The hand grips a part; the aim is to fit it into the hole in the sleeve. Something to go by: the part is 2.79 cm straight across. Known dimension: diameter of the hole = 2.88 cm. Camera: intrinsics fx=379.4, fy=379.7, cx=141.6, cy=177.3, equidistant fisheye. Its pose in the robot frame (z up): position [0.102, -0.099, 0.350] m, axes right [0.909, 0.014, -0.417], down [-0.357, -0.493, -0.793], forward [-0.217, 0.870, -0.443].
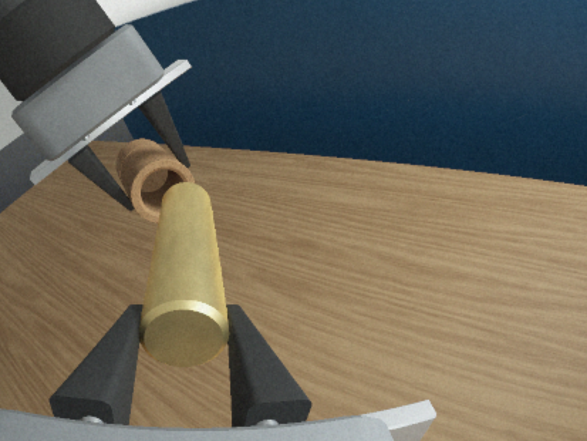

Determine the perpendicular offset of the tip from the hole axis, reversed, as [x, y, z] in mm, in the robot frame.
[-6.1, -1.4, 3.2]

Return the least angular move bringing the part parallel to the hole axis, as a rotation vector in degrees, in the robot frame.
[6, 4, 16]

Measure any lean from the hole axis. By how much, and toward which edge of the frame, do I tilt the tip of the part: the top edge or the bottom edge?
2° toward the bottom edge

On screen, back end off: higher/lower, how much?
Lower, 2°

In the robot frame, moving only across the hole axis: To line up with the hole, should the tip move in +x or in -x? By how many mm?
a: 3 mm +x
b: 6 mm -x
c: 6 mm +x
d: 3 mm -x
b

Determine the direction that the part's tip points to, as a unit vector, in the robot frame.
[0.00, 0.97, -0.23]
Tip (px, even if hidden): [186, 204]
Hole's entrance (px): [163, 192]
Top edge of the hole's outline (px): [164, 170]
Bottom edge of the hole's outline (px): [163, 214]
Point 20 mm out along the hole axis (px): [172, 203]
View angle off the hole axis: 23 degrees
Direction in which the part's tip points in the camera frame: [0.11, -0.30, 0.95]
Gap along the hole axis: 24 mm
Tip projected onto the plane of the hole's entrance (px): [174, 191]
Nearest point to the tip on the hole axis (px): [174, 205]
